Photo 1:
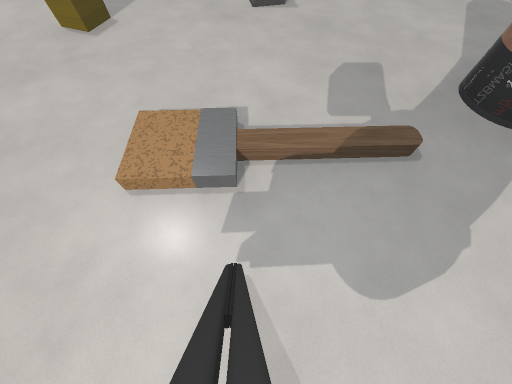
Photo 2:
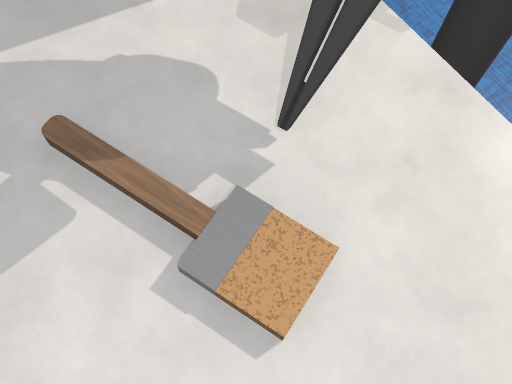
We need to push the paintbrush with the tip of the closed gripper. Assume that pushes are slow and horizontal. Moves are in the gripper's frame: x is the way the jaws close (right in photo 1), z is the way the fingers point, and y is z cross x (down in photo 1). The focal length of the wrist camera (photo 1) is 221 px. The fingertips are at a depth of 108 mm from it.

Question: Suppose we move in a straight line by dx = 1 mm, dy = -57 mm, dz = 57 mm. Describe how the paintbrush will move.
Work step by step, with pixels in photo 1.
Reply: The push goes from [234, 268] to [236, 145].
In photo 1, it goes mostly up.
The center of mass is at [237, 144].
The push's line passes through the center of mass.
Pushing up, through the center of mass, slides it with almost no turn.
Answer: It slides along with almost no turn.
